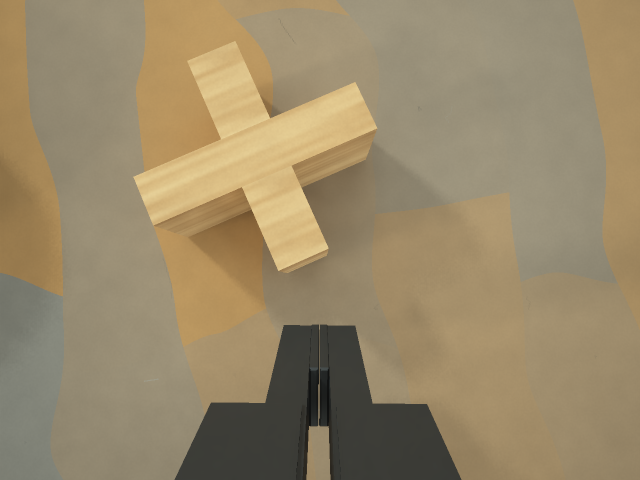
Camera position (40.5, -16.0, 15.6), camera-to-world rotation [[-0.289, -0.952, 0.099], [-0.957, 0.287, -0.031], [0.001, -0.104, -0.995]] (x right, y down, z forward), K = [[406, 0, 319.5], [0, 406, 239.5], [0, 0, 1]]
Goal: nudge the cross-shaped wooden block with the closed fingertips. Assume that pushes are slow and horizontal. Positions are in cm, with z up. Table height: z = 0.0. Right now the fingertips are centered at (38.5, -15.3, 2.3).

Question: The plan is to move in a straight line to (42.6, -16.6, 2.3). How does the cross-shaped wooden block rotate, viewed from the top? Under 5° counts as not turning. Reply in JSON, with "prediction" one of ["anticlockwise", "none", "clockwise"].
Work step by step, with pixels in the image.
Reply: The push goes from (319, 347) to (318, 215).
In the image, it goes mostly up.
The center of mass is at (263, 167). Projected to the push's height, it's at (260, 161).
The push's line passes right of the center of mass.
Pushing up, right of the center of mass, turns it counterclockwise.
Answer: {"prediction": "anticlockwise"}

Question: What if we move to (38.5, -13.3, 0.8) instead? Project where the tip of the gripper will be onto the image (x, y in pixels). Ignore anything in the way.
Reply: (264, 358)

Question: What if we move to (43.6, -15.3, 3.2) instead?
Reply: (272, 192)

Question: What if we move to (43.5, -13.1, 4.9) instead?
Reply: (184, 205)

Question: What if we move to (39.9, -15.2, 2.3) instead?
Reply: (303, 307)
